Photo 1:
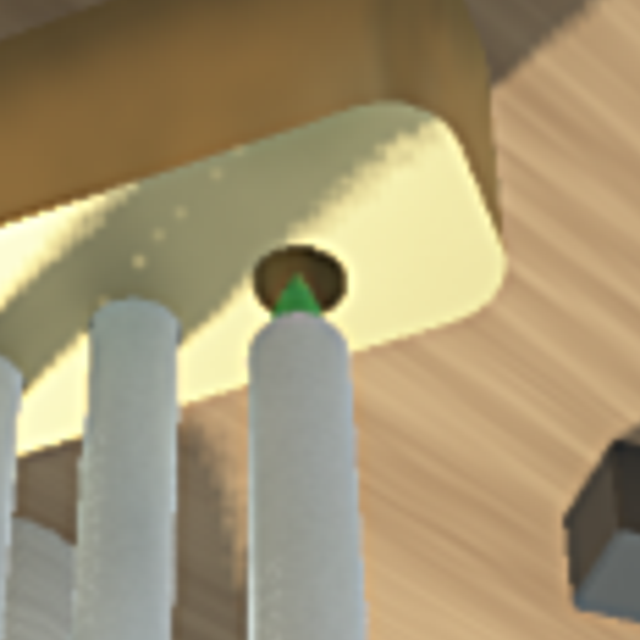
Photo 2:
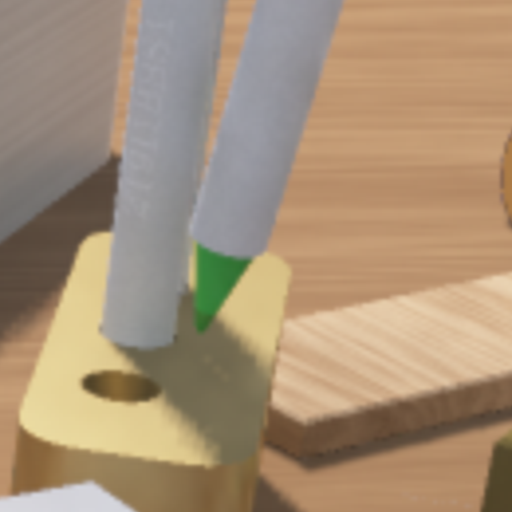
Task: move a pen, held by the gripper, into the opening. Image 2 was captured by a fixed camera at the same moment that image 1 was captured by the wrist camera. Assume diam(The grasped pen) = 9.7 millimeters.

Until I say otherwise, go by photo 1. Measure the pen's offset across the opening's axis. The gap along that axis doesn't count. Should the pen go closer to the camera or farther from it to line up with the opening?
Farther
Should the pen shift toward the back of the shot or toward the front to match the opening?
Toward the back
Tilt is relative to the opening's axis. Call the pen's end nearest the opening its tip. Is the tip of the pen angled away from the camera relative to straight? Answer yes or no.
yes
